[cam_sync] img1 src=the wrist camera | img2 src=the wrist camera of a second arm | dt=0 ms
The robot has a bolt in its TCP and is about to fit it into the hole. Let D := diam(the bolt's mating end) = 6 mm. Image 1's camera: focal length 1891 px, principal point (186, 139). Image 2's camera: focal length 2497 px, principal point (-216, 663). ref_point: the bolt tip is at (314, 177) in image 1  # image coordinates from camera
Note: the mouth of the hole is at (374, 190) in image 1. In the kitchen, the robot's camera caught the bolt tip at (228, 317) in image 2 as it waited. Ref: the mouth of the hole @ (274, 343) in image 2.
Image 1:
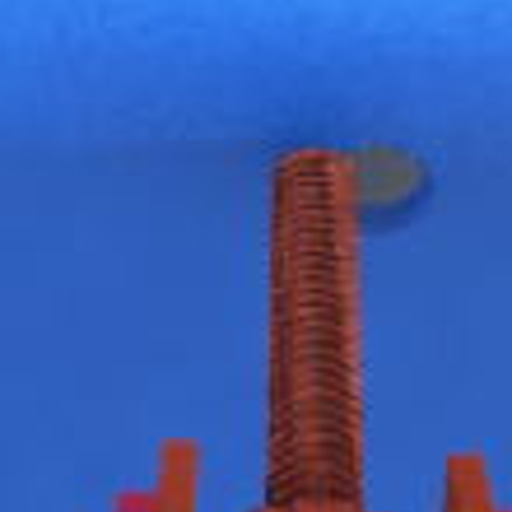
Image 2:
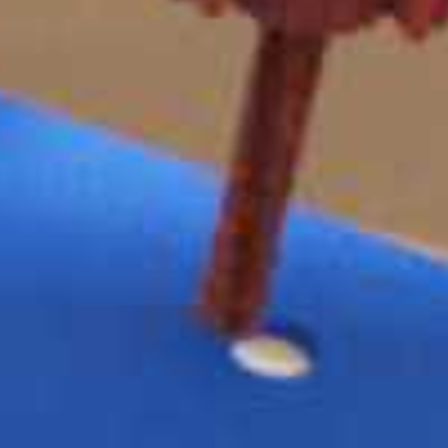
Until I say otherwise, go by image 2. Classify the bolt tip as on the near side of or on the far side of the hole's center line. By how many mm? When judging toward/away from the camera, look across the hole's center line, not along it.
1.1 mm to the far side

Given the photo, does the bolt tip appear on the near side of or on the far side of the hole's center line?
far side
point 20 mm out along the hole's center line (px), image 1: (382, 401)
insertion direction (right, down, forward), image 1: [0.05, -0.65, 0.76]
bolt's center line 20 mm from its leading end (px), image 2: (270, 135)
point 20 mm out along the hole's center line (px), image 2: (319, 162)
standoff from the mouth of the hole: 0.9 mm
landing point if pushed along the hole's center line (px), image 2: (226, 325)
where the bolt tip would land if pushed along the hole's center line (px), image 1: (314, 168)
